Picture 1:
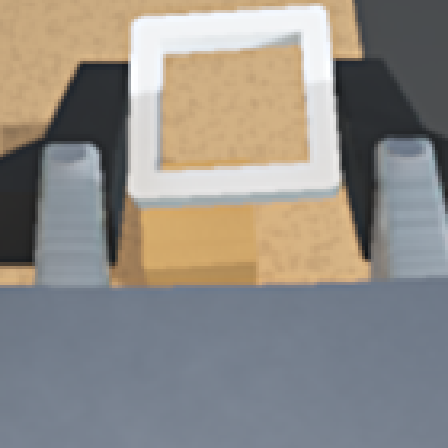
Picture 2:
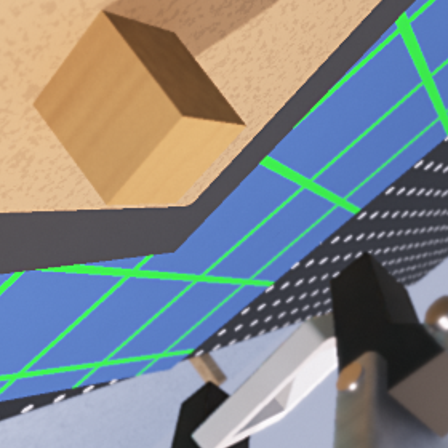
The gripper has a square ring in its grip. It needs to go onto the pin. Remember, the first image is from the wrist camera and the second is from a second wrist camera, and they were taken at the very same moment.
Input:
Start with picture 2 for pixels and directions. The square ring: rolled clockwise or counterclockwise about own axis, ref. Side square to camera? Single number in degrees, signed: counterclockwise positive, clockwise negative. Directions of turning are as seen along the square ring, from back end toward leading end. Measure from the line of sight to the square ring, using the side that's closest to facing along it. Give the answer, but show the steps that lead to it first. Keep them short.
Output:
Across its leading end, its midline runs from (230, 417) to (341, 308)
Square to the camera, that would run from (218, 420) to (348, 310)
So it's rolled about 25° counterclockwise
Answer: +25
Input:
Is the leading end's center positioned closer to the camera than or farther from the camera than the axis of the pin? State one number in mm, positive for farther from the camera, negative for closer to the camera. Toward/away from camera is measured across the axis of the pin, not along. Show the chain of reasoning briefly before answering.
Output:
Picture 2: leading end at (283, 365), pin at (178, 164)
Picture 1: leading end at (233, 112), pin at (197, 212)
Let g be the gap along the axis, d the offset away from picture 2's camera, and s the offset to the right in picture 2
s ≈ -6.5 mm
In picture 2 it looks 37.9 mm out along the axis: 0.92 g + 0.38 d + 0.01 s = 37.9
In picture 1 it looks 14.3 mm out along the axis: 0.37 g + 0.81 d + 0.47 s = 14.3
Solving: g = 40.0 mm, d = 3.2 mm
Answer: +3.2
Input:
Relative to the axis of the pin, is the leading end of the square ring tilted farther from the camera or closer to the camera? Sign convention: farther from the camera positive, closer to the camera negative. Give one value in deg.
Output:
+2
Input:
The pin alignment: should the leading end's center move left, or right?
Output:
Right
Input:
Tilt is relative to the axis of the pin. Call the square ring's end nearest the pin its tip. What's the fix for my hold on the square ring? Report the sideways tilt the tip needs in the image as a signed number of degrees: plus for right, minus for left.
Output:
4°
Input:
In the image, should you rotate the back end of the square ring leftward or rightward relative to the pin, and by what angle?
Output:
Leftward, 4°
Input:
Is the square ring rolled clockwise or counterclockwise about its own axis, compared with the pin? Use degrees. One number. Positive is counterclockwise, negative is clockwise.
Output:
-3
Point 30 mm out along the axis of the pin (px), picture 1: (188, 144)
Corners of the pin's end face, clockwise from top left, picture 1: (139, 165), (248, 157), (258, 261), (143, 269)
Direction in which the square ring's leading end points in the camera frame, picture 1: [0.06, 0.49, 0.87]
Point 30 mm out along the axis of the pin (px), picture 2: (278, 297)
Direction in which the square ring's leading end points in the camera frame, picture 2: [-0.64, -0.75, 0.16]
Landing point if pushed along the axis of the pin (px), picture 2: (154, 192)
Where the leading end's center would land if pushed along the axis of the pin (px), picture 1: (235, 208)
